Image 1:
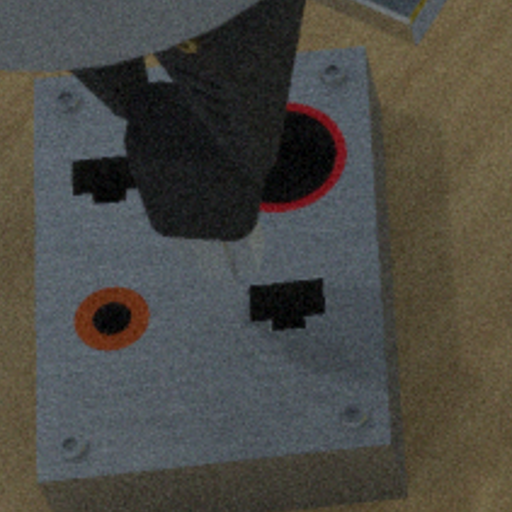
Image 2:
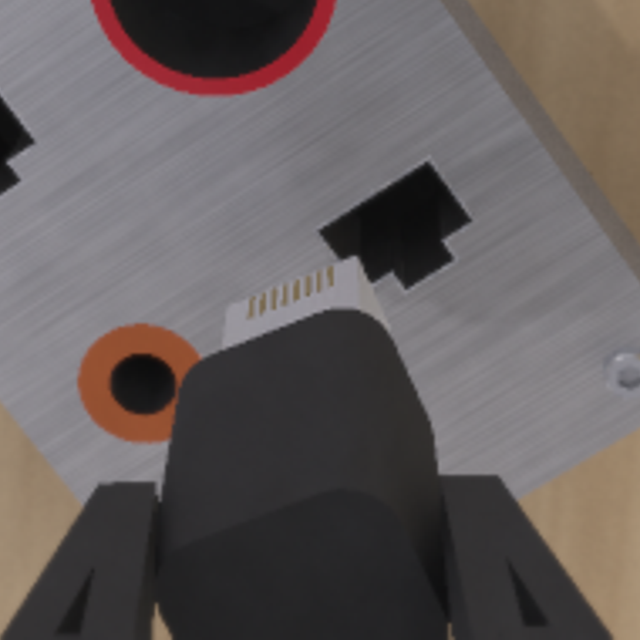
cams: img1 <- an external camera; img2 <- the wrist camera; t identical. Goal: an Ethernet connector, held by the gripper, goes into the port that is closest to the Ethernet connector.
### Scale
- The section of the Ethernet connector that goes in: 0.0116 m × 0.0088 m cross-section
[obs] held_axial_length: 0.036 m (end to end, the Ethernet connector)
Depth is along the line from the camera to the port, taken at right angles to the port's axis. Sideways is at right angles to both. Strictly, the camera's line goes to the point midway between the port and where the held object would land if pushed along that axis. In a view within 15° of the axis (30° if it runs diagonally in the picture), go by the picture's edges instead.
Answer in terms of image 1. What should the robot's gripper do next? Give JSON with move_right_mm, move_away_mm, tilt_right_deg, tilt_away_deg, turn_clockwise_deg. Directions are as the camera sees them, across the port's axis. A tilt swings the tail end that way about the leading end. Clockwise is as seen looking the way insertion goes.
{"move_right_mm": 6.7, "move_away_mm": -4.1, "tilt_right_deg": -1, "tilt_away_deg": 0, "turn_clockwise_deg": -11}

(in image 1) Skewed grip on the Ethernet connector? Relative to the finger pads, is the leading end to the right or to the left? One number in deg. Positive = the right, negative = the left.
2

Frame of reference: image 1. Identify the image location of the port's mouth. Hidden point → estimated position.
(287, 300)

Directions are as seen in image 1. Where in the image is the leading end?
(225, 254)

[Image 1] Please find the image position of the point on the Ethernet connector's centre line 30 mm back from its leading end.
(189, 146)

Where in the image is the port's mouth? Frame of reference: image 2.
(394, 225)

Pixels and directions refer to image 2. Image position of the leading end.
(307, 313)

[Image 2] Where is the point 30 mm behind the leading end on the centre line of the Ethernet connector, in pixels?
(303, 546)

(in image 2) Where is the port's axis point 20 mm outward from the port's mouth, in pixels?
(403, 341)

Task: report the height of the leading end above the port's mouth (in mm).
11.6 mm

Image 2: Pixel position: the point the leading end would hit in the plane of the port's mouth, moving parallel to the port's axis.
(310, 249)

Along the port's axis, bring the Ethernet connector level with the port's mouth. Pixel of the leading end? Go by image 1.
(239, 292)
